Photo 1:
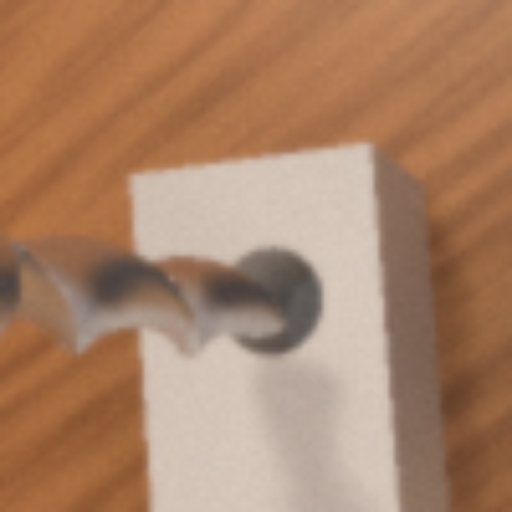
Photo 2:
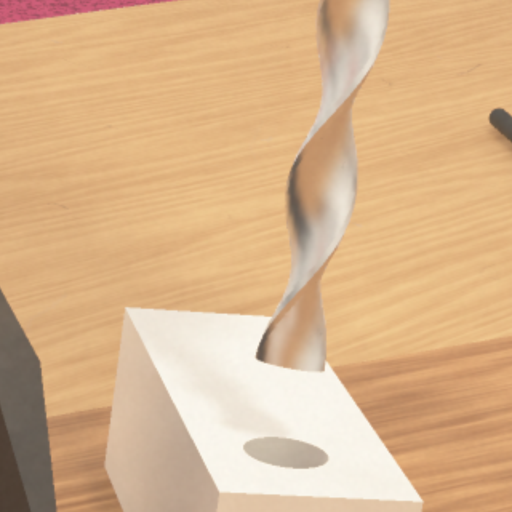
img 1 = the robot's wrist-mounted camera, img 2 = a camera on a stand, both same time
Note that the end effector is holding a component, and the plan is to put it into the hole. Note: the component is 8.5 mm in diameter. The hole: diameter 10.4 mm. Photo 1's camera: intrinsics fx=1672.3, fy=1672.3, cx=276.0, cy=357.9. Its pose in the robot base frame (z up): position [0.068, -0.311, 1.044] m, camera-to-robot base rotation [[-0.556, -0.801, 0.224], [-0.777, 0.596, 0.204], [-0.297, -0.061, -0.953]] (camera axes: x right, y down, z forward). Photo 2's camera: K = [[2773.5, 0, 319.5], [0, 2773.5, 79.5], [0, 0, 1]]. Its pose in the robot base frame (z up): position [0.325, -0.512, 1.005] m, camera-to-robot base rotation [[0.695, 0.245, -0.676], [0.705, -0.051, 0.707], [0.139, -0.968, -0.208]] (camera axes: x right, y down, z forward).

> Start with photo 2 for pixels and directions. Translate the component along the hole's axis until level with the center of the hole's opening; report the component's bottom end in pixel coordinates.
[278, 445]
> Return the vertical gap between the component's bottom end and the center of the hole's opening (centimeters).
1.0 cm
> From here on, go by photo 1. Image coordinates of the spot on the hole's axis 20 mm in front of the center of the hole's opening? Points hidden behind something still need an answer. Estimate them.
[198, 279]
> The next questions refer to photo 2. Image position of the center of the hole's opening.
[285, 452]
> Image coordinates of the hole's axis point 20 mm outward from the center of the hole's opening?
[308, 294]
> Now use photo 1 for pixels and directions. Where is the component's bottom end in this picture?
[242, 313]
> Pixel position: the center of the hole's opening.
[270, 301]
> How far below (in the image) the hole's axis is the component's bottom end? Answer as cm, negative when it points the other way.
0.2
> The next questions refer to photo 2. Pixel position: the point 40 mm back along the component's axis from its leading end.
[348, 40]
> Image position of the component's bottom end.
[289, 364]
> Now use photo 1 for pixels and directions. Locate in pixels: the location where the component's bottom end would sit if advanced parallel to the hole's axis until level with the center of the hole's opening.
[277, 323]
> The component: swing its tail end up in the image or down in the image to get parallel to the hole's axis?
up
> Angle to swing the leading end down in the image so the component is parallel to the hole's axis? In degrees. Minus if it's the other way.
3
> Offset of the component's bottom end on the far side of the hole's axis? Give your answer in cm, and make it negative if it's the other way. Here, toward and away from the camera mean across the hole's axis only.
-0.1
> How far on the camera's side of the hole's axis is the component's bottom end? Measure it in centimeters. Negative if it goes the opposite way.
0.1
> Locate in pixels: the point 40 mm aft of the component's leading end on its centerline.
[28, 290]
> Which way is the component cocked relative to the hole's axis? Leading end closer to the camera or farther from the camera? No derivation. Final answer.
closer
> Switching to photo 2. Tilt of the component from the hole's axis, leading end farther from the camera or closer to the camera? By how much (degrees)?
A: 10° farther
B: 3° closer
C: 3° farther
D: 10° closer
B
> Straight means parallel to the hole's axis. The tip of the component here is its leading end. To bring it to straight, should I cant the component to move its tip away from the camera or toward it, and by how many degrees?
Tip away from the camera, 3°
